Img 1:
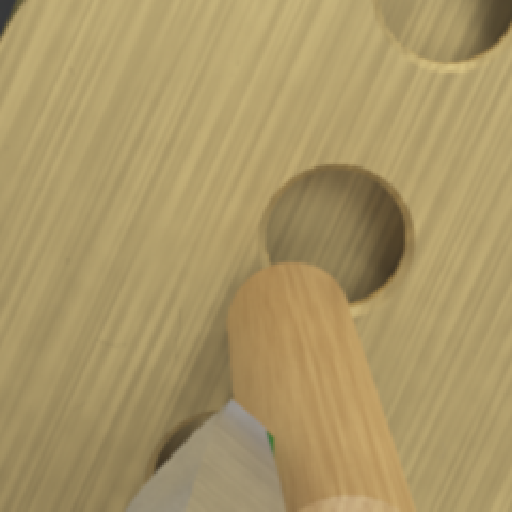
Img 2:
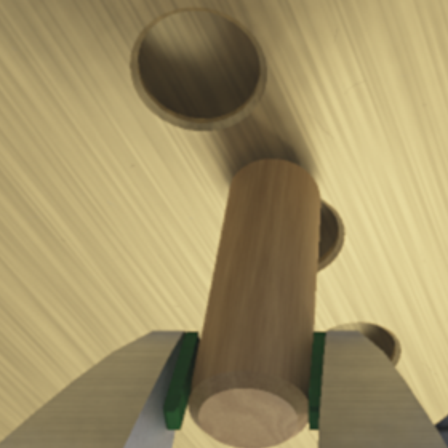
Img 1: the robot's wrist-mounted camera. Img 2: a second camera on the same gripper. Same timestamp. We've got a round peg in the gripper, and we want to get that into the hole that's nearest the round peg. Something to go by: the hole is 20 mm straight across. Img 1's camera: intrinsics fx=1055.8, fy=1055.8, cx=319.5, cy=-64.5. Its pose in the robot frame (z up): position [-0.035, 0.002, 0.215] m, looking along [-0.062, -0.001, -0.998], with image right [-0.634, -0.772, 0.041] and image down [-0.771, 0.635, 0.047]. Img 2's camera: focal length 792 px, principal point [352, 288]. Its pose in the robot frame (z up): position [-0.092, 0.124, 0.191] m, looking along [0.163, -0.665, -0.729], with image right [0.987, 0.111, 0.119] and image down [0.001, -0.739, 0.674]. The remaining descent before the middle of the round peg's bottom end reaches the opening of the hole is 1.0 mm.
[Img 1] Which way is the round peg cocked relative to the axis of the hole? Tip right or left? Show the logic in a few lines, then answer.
Tip at [287, 314]
30 mm back along its center line: [314, 444]
If it were straight, that would be at [290, 425]
The difference has a component of 22.0 px right
At about 9.07 px/mm, that's 22.0 / 9.07 = 2.4 mm
Its rear end leans asin(2.4 / 30) = 5° that way, so its tip points left
So: Left
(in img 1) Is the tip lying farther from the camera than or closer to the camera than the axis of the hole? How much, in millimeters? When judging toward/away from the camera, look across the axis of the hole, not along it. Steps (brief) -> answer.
Img 1: tip at [287, 314], hole at [336, 241]
Img 2: tip at [275, 192], hole at [289, 237]
Let g be the gap along the axis, d the offset away from img 1's camera, and s the offset to the right in img 1
s ≈ -7.7 mm
In img 1 it looks 8.4 mm out along the axis: 0.33 g + 0.94 d + 0.07 s = 8.4
In img 2 it looks -8.6 mm out along the axis: 0.63 g - 0.52 d + 0.58 s = -8.6
Solving: g = 1.0 mm, d = 9.2 mm
So: Farther, 9.2 mm
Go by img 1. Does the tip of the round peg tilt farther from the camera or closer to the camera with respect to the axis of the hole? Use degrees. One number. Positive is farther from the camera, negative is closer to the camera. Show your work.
Tip at [287, 314]
30 mm back along its center line: [314, 444]
If it were straight, that would be at [290, 425]
The difference has a component of 23.3 px farther from the camera
At about 8.83 px/mm, that's 23.3 / 8.83 = 2.6 mm
Its rear end leans asin(2.6 / 30) = 5° that way, so its tip points closer to the camera
So: -5
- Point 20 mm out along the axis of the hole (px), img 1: [345, 297]
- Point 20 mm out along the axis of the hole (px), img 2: [296, 308]
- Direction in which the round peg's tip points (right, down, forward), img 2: [0.00, -0.68, 0.73]
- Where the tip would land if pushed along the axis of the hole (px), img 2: [275, 189]
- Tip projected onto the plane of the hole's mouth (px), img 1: [287, 311]
